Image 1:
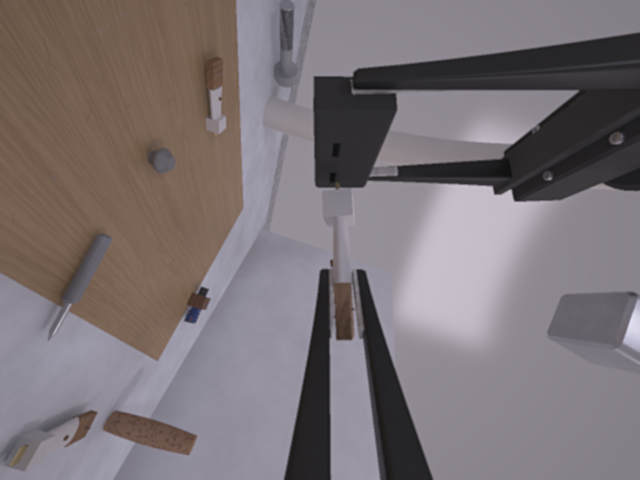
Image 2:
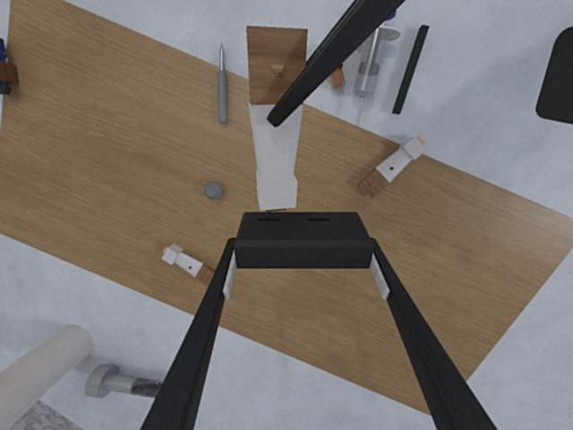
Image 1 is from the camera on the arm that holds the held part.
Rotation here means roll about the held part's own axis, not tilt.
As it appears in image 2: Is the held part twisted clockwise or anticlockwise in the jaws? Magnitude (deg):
9 deg anticlockwise
